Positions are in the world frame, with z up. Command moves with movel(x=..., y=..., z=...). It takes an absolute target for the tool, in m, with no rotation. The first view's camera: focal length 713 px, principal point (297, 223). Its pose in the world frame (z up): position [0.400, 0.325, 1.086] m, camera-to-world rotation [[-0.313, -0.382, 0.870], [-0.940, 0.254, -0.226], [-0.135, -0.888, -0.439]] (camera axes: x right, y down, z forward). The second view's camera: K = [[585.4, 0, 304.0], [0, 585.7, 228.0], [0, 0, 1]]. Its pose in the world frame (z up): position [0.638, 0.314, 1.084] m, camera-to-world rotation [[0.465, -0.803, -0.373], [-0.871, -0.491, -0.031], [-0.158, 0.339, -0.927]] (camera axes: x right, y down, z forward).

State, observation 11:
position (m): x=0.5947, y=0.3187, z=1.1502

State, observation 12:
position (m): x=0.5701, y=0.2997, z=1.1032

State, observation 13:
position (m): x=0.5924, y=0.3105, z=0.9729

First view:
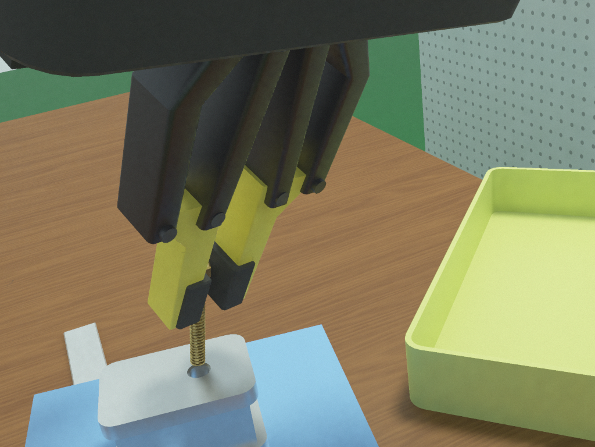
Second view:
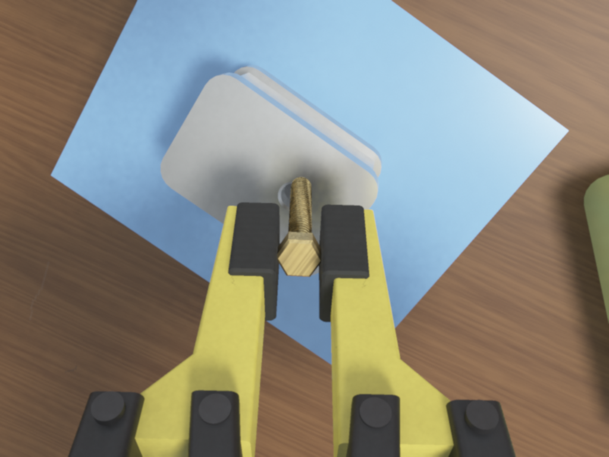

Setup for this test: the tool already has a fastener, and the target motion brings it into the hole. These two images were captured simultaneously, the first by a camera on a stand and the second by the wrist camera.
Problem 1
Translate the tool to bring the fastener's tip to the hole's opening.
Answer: movel(x=0.5888, y=0.3109, z=0.9723)
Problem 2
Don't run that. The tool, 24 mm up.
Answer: movel(x=0.5924, y=0.3105, z=0.9969)
